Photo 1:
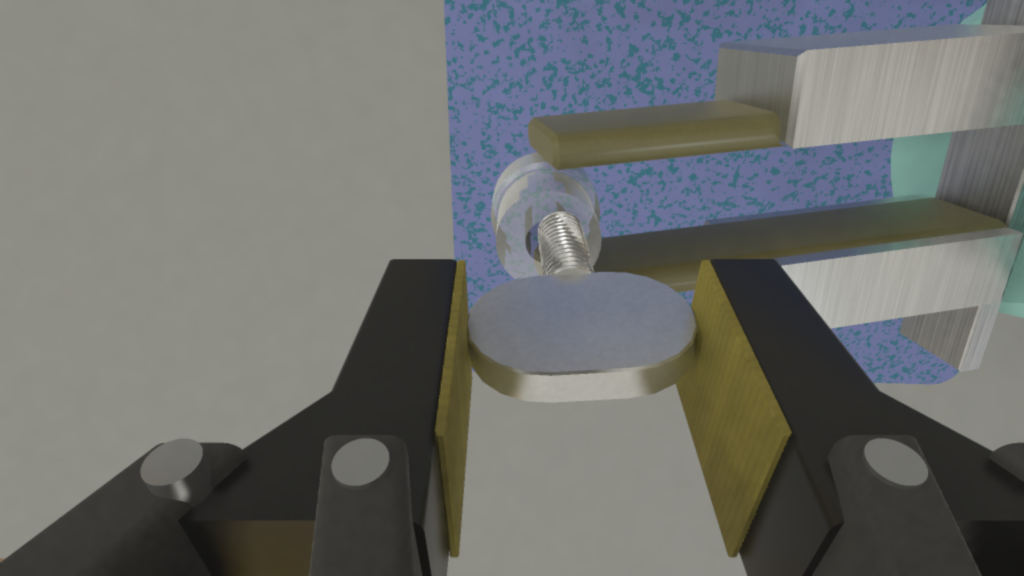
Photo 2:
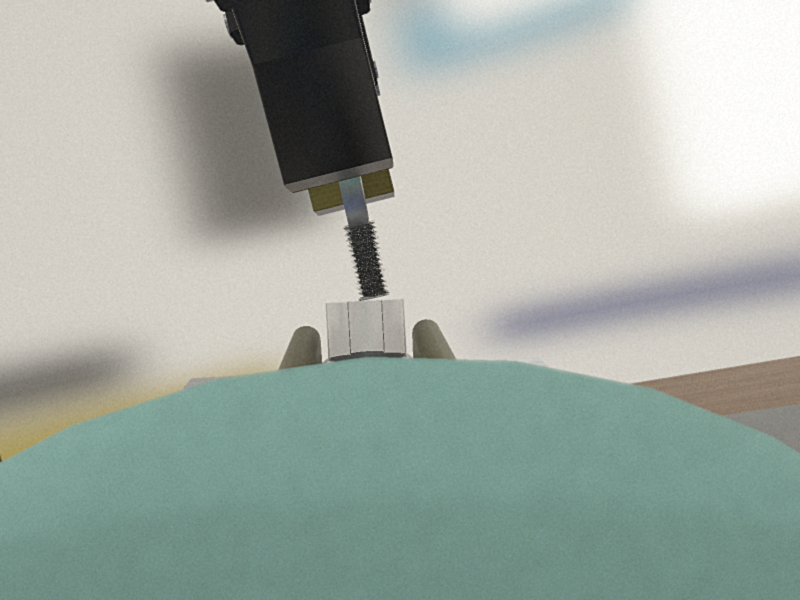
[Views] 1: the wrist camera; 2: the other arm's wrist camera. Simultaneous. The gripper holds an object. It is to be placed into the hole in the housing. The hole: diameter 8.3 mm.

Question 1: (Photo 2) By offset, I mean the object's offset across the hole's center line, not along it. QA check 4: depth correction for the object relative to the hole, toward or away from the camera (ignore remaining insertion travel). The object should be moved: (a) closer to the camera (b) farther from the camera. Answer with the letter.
b
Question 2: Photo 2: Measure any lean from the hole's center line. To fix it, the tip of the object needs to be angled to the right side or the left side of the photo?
It needs to be angled to the left side.
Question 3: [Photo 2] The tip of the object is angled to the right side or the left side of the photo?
It is angled to the right side.
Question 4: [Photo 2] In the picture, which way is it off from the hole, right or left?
right
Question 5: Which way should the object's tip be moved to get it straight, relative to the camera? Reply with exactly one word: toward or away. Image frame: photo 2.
toward
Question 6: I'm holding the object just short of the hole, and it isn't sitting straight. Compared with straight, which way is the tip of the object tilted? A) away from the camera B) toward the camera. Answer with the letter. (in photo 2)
A
